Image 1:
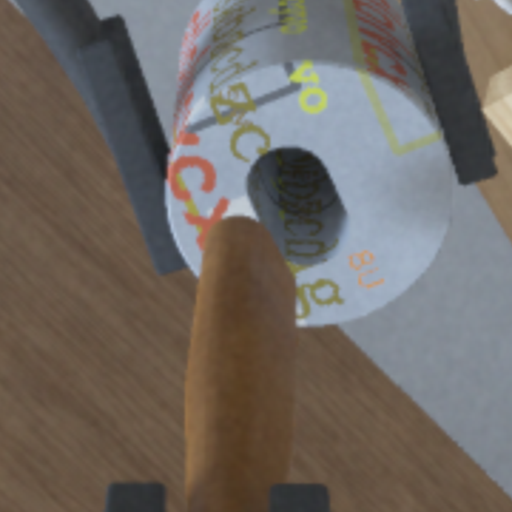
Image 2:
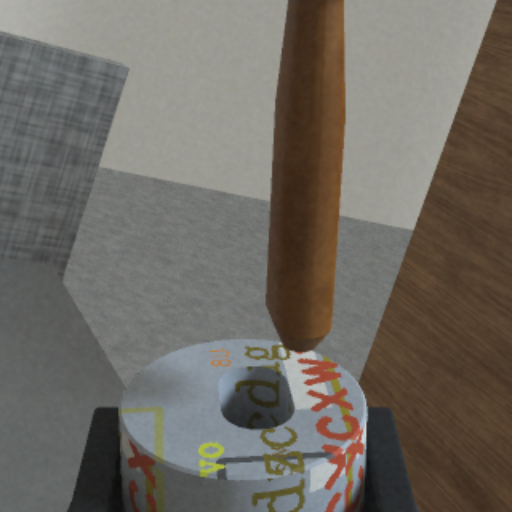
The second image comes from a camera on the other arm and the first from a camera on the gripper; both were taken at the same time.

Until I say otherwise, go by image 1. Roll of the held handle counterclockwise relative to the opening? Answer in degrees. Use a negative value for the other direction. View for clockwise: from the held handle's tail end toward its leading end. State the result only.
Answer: 4
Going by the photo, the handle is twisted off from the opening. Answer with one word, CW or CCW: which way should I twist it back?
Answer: CW
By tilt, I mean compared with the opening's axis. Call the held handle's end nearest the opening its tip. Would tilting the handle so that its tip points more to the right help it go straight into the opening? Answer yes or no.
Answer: no
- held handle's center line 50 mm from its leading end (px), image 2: (314, 28)
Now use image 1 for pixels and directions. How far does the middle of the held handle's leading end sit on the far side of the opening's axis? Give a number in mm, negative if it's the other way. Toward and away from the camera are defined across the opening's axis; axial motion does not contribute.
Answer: 1.2
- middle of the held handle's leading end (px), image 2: (296, 337)
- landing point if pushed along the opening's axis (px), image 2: (295, 398)
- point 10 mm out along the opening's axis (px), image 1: (300, 239)
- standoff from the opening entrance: 10.8 mm
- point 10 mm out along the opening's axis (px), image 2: (255, 340)
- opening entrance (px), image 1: (298, 206)
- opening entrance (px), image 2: (255, 396)
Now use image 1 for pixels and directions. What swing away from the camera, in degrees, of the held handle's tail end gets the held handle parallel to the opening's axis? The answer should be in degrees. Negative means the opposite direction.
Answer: -1
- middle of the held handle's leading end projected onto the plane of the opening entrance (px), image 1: (251, 216)
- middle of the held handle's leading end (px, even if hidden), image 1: (252, 252)
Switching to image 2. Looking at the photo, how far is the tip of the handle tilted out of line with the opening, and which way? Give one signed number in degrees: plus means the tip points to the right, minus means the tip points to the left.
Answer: -3°
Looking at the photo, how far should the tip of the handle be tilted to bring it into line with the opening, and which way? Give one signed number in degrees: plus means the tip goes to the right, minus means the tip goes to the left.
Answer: 3°
